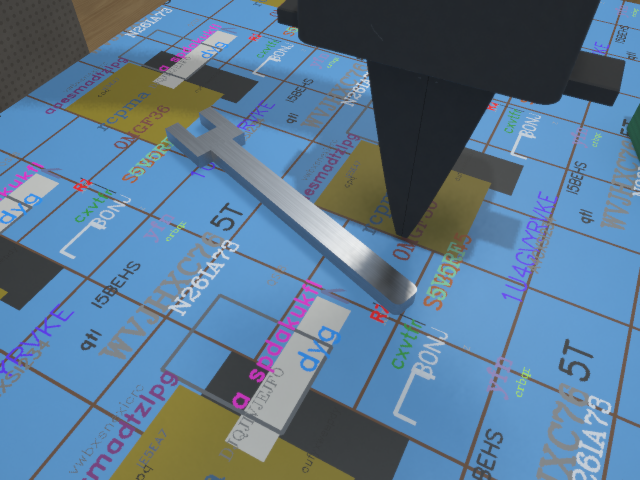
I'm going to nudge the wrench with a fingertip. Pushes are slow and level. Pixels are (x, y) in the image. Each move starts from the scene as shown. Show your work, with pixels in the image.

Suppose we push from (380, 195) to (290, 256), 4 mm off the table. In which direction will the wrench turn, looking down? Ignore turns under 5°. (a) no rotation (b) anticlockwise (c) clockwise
Center of mass: (273, 192)
Looking along the push, its line passes 37 mm left of the center of mass.
Pushing on the left turns it clockwise.
Answer: c

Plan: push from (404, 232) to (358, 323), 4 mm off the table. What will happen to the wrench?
Center of mass: (273, 192)
Looking along the push, its line passes 67 mm left of the center of mass.
Pushing on the left turns it clockwise.
Answer: It slides, and turns clockwise by about 15° (seen from above).

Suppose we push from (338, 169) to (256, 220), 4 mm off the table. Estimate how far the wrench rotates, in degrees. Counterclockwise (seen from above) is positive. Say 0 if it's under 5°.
Center of mass: (273, 192)
Looking along the push, its line passes 9 mm left of the center of mass.
Pushing on the left turns it clockwise.
Answer: -22

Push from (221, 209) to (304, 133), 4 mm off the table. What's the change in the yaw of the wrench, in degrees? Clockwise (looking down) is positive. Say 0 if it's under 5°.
Center of mass: (273, 192)
Looking along the push, its line passes 13 mm left of the center of mass.
Pushing on the left turns it clockwise.
Answer: 30

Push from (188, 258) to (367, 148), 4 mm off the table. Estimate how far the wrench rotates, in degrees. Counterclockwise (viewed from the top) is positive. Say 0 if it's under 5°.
Center of mass: (273, 192)
Looking along the push, its line passes 8 mm right of the center of mass.
Pushing on the right turns it counterclockwise.
Answer: 42
